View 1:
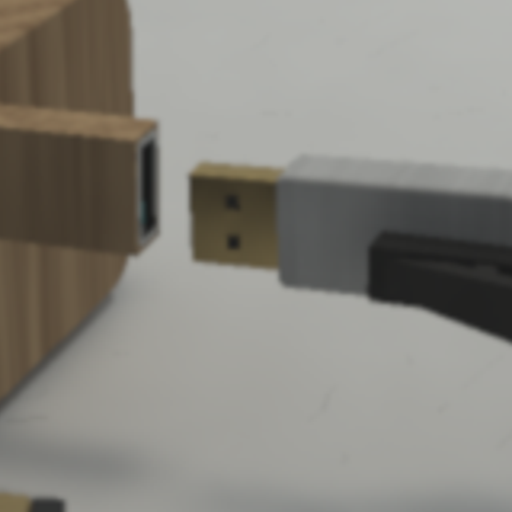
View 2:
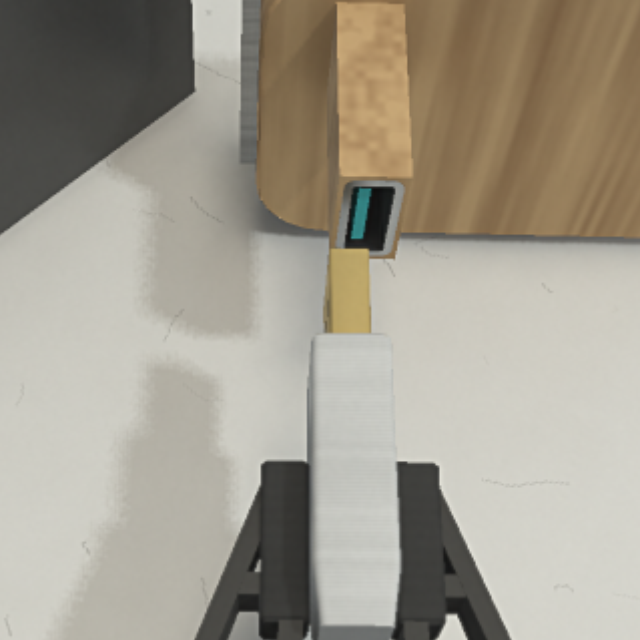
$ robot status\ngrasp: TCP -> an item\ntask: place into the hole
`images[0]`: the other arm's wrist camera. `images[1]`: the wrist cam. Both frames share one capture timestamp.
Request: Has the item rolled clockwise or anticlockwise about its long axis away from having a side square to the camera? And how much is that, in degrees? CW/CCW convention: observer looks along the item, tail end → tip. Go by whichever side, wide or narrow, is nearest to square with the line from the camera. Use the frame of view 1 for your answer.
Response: anticlockwise, 23 degrees
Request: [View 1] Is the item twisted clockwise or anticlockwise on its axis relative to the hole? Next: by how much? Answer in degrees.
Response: anticlockwise, 1 degree
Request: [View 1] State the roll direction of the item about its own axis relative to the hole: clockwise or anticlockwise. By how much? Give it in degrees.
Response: anticlockwise, 1 degree
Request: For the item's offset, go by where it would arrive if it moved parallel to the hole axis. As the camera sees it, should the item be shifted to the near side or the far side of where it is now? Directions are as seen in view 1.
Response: the far side
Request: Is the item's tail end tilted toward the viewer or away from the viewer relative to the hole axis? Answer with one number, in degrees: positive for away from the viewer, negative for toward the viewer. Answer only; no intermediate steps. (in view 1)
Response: -1
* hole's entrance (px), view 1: [147, 188]
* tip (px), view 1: [195, 211]
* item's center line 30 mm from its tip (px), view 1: [435, 233]
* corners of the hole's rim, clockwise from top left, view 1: [139, 148], [154, 136], [155, 226], [141, 240]
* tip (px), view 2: [345, 278]
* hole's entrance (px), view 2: [368, 219]
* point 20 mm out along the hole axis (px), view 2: [373, 367]
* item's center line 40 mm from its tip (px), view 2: [351, 600]
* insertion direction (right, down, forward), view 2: [0.02, -0.92, 0.40]
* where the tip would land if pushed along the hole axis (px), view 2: [344, 225]
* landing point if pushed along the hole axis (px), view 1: [139, 205]
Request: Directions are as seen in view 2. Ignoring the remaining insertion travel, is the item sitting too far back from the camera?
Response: Yes.
